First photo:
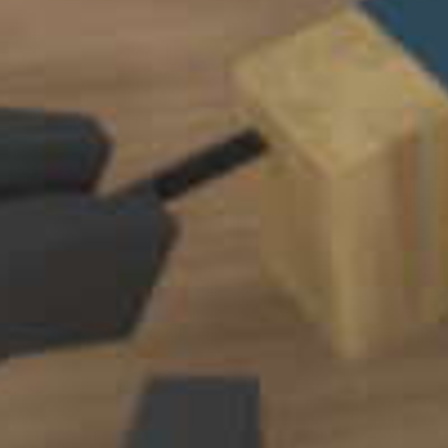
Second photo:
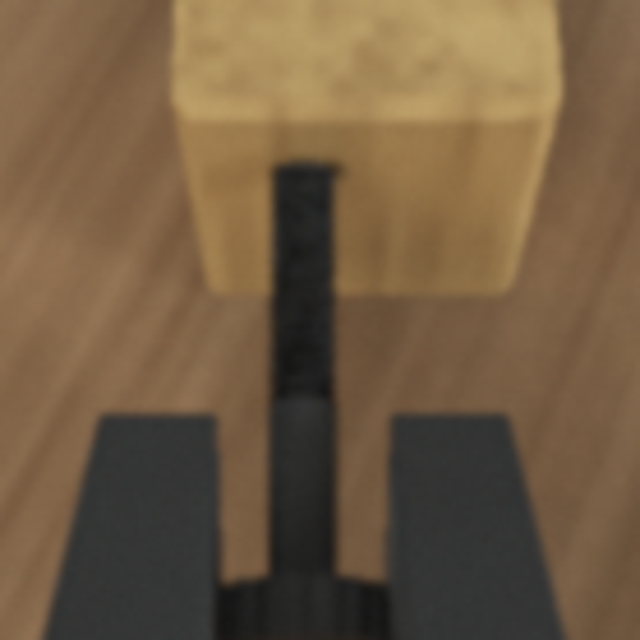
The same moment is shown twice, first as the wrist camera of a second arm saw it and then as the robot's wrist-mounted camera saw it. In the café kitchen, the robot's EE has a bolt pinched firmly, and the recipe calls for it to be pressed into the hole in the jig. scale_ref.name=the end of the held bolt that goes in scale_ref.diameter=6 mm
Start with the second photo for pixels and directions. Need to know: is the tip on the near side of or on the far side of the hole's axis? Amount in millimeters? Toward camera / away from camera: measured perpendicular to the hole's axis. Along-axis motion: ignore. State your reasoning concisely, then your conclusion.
The second photo: tip at [302, 172], hole at [308, 173]
The first photo: tip at [258, 140], hole at [270, 157]
Let g be the gap along the axis, d the offset away from the second photo's camera, and s the offset to the right in the second photo
s ≈ -0.5 mm
In the second photo it looks -0.2 mm out along the axis: 0.93 g + 0.38 d = -0.2
In the first photo it looks -3.6 mm across the axis (down is positive): 0.67 d + 0.74 s = -3.6
Solving: g = 1.8 mm, d = -4.8 mm
Final answer: Near side, 4.8 mm
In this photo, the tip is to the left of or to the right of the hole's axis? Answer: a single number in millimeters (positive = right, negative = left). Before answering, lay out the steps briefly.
Tip at [302, 172], hole at [308, 173]
Gap along the axis ≈ 1.8 mm
Pushed straight in, it lands at [302, 153]
Its miss has a component of 5.6 px left
Scale that way ≈ 11.09 px/mm
Offset = 5.6 / 11.09 = 0.5 mm
Final answer: -0.5
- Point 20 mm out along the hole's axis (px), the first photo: [170, 207]
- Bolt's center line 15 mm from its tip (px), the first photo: [182, 177]
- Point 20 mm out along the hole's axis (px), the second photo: [308, 393]
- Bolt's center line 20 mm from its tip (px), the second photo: [302, 398]
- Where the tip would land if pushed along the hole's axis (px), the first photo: [267, 136]
